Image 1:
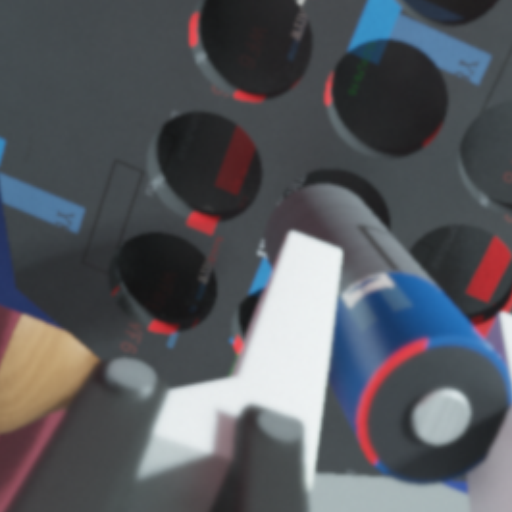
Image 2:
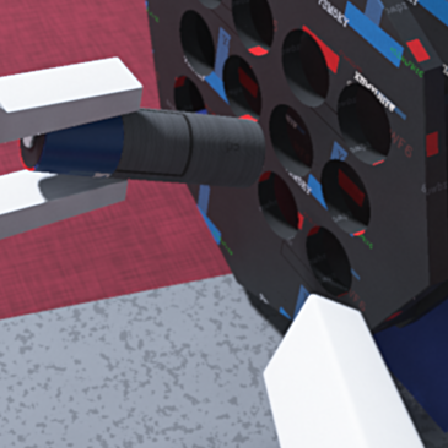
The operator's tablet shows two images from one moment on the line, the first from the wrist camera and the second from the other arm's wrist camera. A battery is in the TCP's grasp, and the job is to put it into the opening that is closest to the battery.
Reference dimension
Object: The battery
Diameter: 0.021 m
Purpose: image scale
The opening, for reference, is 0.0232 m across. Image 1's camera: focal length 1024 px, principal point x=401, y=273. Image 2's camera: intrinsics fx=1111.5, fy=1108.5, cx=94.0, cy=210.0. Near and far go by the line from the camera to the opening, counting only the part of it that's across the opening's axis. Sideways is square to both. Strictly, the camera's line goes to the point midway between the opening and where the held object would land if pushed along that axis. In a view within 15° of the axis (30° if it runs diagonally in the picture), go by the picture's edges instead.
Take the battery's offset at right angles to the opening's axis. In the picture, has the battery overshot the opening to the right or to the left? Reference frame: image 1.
It has overshot to the left.
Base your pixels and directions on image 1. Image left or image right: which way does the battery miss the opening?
Image left
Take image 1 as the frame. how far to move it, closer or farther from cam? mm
farther, 2.2 mm
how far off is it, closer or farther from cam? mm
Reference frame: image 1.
closer, 2.2 mm
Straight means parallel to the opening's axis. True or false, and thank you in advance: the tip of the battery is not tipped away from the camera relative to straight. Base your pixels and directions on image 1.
False
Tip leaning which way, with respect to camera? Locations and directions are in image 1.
Away from the camera.
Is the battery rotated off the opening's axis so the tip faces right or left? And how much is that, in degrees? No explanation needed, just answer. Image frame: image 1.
left, 18°
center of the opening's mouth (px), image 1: x=333, y=223
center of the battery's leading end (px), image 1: x=319, y=238
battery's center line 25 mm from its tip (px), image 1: x=351, y=286
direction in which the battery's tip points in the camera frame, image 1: [-0.29, -0.35, 0.89]
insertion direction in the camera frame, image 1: [0.08, -0.41, 0.91]
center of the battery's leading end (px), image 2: x=247, y=153
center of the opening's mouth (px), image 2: x=290, y=140
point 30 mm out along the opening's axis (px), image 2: x=206, y=169
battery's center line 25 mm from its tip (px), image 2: x=174, y=147
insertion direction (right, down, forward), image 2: [0.89, -0.31, 0.34]
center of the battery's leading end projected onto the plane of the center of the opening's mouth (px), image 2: x=285, y=140
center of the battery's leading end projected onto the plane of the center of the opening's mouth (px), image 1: x=329, y=211
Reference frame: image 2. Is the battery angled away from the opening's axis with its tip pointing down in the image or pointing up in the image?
down
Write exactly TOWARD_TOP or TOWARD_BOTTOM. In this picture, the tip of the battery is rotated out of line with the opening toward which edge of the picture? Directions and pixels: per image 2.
TOWARD_BOTTOM
